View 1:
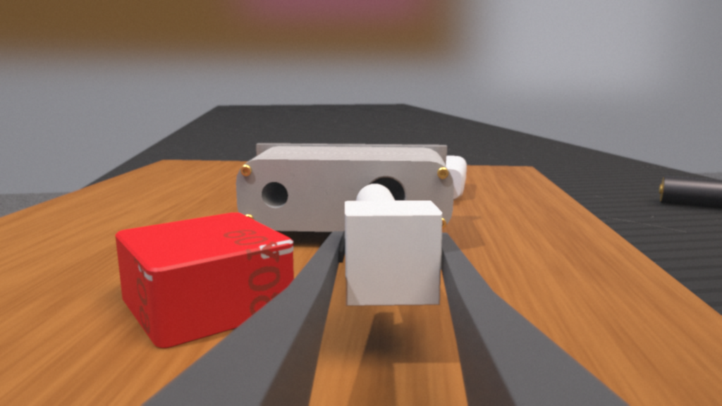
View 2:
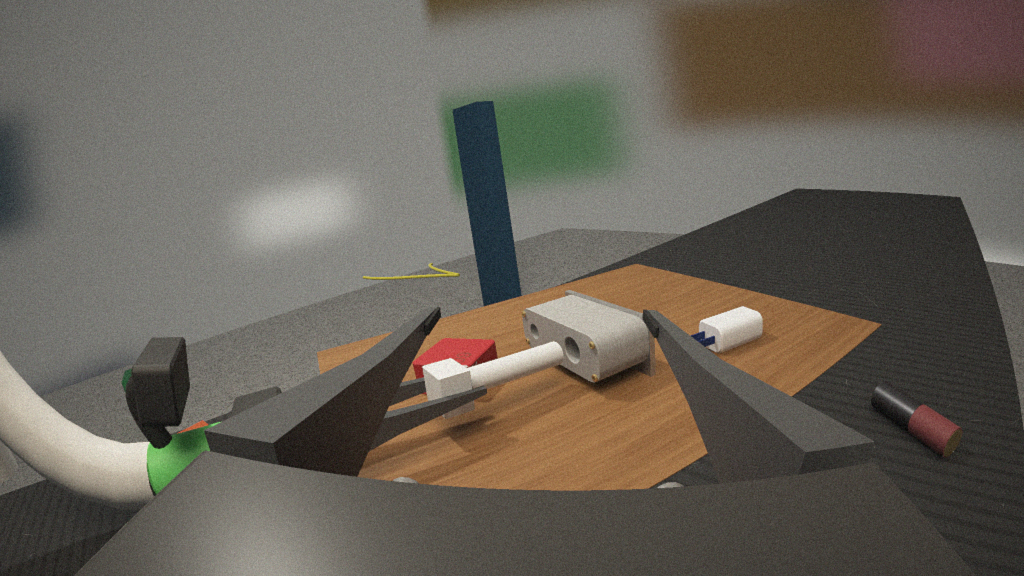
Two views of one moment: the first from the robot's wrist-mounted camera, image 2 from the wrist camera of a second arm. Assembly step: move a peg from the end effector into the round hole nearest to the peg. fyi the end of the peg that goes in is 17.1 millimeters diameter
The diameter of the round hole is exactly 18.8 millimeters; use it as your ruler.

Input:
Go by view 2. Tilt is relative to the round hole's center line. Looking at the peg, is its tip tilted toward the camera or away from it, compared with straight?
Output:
away

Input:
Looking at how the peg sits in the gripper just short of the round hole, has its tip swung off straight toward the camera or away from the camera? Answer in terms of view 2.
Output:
Its tip has swung 6.2° away from the camera.

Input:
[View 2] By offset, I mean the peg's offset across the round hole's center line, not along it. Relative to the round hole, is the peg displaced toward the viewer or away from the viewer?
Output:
Away from the viewer

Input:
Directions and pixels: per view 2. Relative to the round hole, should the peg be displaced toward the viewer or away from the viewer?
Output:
Toward the viewer

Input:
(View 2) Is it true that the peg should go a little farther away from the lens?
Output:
No

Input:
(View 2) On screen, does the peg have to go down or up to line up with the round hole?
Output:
Down
